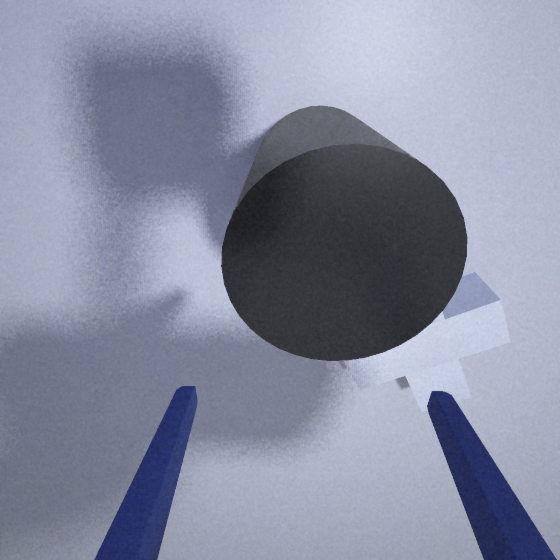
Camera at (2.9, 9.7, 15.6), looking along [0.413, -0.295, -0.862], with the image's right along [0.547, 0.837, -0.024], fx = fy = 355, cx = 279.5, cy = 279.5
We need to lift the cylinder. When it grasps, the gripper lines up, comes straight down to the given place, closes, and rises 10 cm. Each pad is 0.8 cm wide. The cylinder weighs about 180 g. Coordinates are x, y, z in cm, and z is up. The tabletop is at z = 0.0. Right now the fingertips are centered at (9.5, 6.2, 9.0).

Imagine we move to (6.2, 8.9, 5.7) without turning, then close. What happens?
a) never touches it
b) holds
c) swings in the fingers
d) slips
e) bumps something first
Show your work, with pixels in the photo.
Open fingertips: (221, 199) and (437, 201)
Their height above the table: 5.7 cm
Way in: clear.
The fingers overlap it by 3.0 cm from their tips.
Width at the pads: 5.3 cm
Once gripped, the pads press on it about 5° from head-on.
Weight: about 180 g
Center of mass: (325, 207), 0.7 cm horizontally from the middle of where it's gripped
The pads can hold that.
Answer: b

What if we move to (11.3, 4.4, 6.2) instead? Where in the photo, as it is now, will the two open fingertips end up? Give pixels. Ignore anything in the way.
(207, 379) and (375, 383)

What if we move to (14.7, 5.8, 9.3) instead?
(288, 500) and (481, 505)

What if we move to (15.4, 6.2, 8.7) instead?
(308, 489) and (490, 493)
